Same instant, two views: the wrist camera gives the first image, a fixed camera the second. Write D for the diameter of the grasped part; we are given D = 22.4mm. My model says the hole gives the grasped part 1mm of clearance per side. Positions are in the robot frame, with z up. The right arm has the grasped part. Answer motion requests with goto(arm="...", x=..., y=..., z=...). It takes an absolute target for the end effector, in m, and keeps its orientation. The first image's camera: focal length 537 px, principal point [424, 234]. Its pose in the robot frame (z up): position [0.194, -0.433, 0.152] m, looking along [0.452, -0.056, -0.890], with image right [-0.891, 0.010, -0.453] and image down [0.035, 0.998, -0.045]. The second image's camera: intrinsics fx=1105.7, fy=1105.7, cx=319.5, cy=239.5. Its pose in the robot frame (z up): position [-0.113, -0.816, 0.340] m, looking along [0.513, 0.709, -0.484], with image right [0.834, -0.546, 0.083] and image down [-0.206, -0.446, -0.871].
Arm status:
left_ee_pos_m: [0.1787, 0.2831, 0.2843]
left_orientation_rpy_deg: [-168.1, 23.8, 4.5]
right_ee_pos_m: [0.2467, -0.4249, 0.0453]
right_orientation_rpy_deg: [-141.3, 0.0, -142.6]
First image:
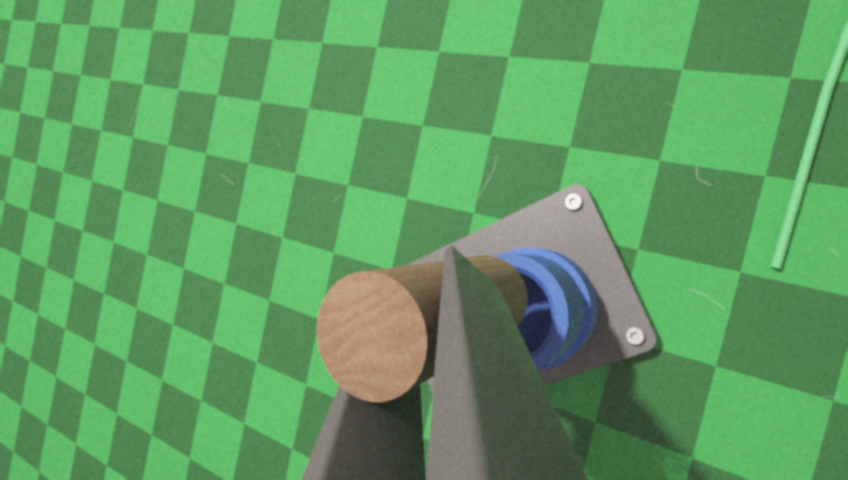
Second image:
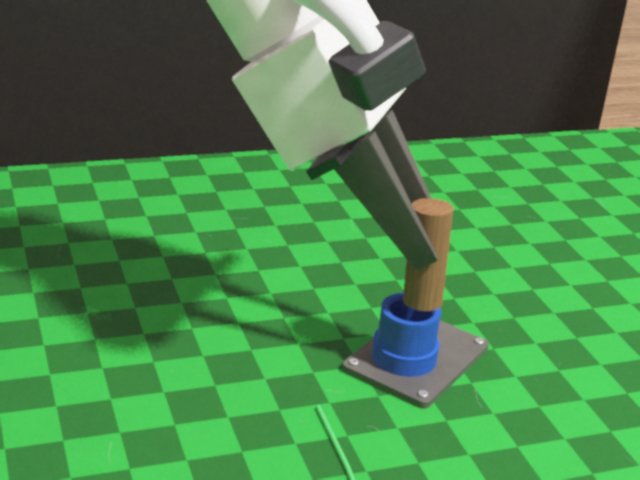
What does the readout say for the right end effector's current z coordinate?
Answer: 0.0453 m

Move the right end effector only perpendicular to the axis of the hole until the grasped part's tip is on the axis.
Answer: goto(arm="right", x=0.2437, y=-0.4197, z=0.0453)
